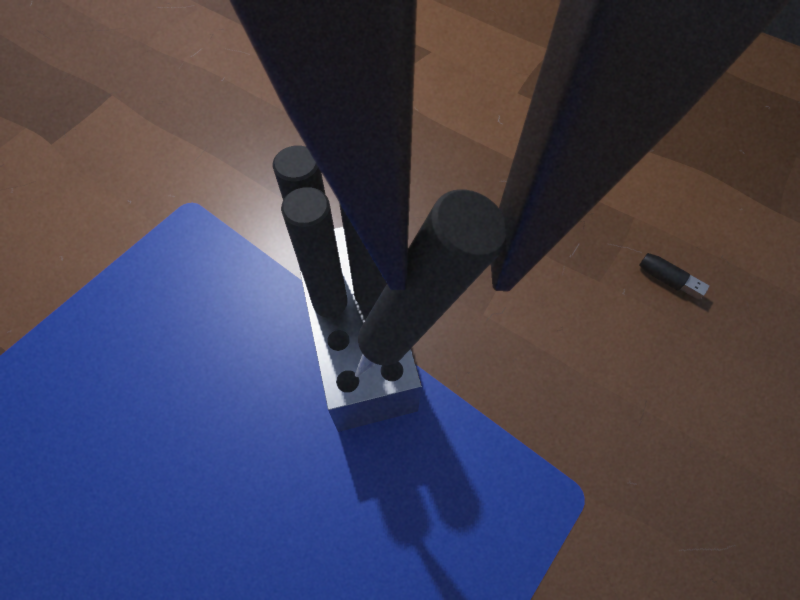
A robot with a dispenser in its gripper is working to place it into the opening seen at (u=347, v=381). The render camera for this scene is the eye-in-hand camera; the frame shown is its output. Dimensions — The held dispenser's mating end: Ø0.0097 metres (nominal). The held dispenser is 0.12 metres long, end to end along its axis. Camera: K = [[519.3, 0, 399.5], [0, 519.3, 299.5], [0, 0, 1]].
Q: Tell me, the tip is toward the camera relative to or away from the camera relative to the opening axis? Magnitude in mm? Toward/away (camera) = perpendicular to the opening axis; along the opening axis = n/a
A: toward, 5.8 mm
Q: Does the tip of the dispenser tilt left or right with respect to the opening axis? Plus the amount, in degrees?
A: left, 14°
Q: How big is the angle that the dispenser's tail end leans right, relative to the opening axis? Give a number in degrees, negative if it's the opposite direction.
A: 14
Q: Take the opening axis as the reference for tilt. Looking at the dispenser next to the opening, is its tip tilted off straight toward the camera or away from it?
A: Its tip is tilted off away from the camera.
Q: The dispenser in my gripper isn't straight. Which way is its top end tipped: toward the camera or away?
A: Toward the camera.
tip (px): (357, 374)
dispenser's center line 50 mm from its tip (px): (387, 334)
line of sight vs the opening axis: 19°
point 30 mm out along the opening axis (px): (341, 358)
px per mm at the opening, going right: 2.2
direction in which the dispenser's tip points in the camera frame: [-0.27, 0.39, 0.88]
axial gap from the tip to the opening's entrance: 22.5 mm
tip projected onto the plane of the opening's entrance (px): (360, 390)
